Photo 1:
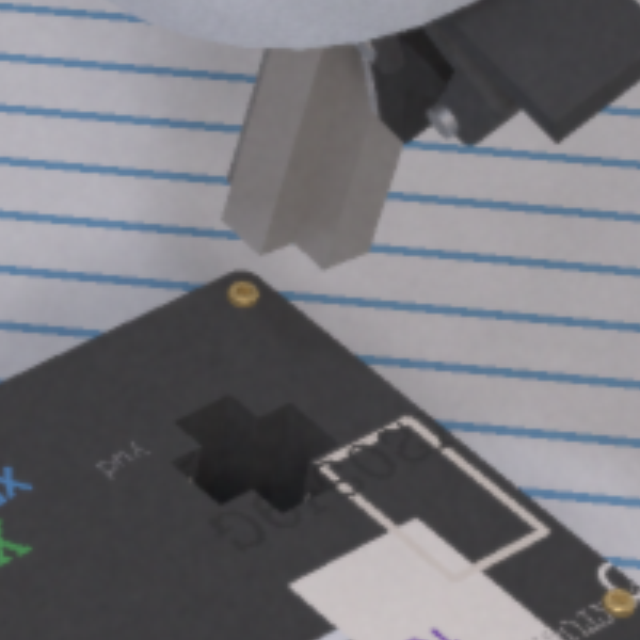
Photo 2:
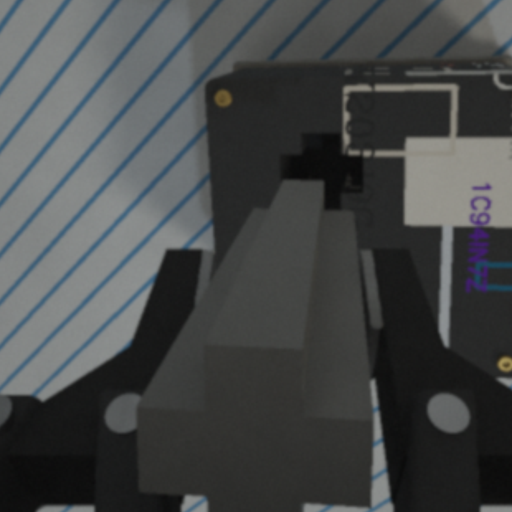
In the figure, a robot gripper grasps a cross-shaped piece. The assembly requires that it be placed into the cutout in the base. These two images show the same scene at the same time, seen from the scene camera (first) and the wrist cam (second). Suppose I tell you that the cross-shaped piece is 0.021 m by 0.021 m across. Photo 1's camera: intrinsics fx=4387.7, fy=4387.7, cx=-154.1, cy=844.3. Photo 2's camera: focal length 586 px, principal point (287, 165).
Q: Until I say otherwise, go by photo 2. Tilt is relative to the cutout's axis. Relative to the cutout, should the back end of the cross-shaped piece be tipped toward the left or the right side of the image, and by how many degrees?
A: Toward the left side, 2 degrees
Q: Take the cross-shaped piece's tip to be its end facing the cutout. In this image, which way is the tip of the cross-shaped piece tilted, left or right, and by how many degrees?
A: Left, 2 degrees
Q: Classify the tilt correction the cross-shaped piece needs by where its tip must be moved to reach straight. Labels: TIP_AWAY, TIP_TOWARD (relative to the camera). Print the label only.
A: TIP_TOWARD
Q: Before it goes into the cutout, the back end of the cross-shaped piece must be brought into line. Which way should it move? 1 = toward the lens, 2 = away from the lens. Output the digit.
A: 2
